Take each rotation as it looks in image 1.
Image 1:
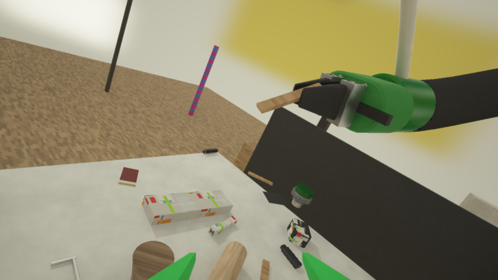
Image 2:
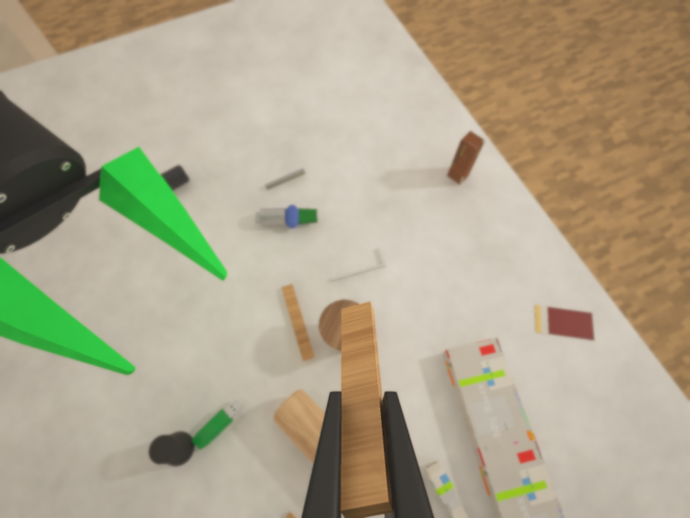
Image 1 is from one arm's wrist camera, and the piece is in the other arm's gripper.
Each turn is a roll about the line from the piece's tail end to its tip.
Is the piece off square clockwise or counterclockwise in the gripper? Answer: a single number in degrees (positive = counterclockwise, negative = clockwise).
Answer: -18.9
